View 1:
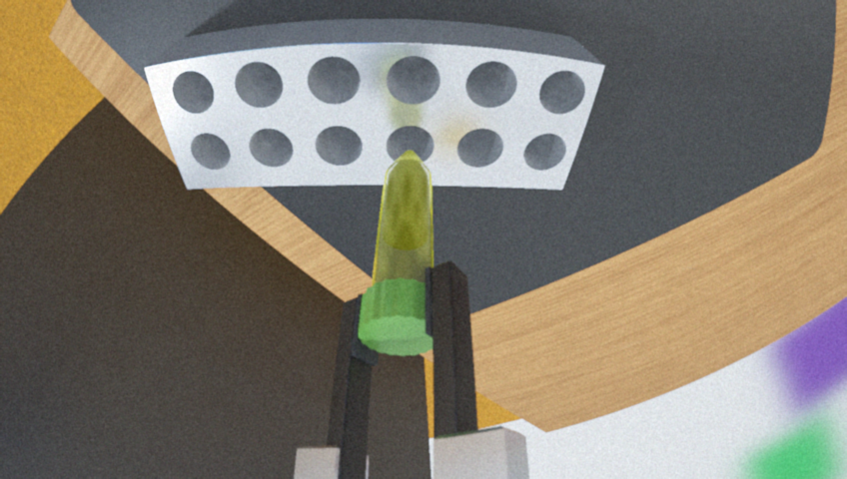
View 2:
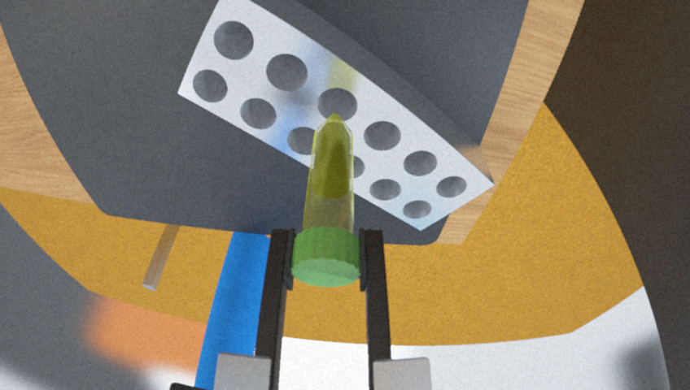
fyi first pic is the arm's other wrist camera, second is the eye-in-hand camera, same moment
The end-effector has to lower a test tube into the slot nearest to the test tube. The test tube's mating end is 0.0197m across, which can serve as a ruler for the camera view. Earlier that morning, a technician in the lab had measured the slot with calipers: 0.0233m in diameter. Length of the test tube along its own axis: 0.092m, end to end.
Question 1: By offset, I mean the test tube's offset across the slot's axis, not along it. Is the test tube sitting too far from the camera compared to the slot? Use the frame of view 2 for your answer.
Yes
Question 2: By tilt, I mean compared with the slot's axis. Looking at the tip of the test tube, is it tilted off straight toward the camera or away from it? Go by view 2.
Toward
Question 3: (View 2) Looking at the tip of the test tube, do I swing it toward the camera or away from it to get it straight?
Away
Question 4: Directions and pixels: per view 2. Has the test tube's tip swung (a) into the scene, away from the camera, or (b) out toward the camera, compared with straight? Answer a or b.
b
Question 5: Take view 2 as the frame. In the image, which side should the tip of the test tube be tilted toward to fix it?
Right
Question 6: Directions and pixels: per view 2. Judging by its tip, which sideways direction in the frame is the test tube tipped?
Left
